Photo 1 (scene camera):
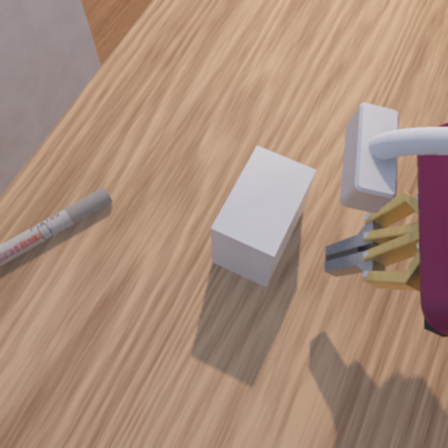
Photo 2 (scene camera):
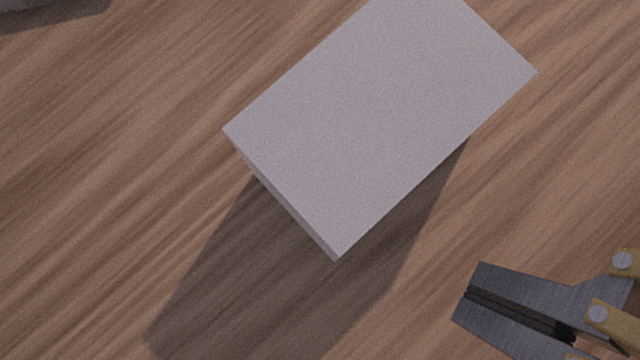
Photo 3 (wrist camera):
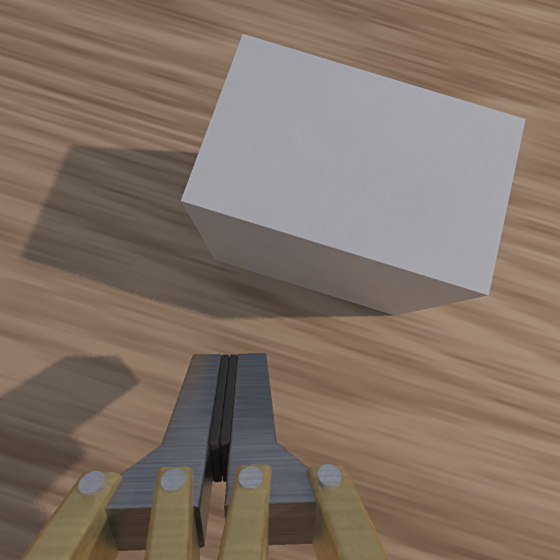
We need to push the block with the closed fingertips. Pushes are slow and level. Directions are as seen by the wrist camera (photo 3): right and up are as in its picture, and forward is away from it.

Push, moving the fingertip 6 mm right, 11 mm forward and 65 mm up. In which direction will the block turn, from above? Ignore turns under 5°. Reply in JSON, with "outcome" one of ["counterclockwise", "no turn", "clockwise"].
{"outcome": "clockwise"}

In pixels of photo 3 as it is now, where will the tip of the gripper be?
[253, 164]

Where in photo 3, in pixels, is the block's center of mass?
[335, 205]

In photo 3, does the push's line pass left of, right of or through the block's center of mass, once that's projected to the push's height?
Left of it
